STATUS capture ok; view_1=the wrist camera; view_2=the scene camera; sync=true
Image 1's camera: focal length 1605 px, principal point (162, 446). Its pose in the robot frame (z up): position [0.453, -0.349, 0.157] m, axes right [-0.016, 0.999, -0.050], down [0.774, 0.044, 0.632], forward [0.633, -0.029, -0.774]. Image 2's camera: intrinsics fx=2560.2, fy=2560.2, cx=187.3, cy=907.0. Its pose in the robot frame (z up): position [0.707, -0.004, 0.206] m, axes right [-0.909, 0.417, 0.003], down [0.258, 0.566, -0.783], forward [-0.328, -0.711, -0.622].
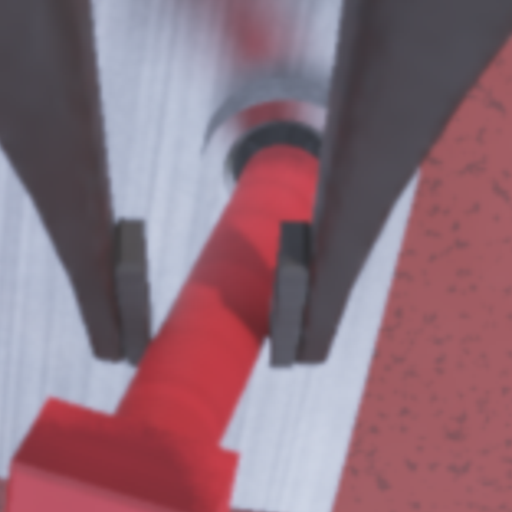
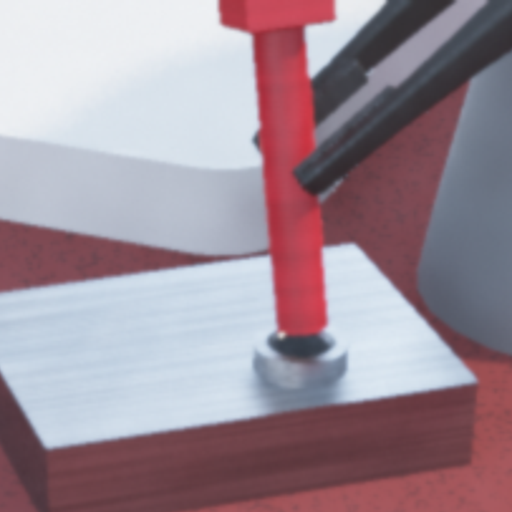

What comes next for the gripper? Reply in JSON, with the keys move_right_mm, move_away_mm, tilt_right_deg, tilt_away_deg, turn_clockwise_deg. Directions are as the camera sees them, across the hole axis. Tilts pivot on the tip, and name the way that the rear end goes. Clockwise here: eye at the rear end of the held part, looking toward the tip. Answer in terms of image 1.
{"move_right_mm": -0.4, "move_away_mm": 0.0, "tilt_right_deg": 14, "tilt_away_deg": 1, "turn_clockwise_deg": 0}
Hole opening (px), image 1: (281, 173)
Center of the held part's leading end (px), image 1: (286, 186)
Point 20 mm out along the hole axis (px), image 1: (283, 288)
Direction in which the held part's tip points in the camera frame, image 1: [0.29, -0.60, 0.74]
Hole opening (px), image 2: (301, 341)
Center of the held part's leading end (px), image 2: (302, 328)
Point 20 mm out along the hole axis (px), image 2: (304, 224)
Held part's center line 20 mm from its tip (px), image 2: (292, 202)
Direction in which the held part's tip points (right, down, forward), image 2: [0.10, 0.90, 0.43]
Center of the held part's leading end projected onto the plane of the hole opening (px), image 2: (302, 342)
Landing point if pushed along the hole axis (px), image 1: (286, 173)
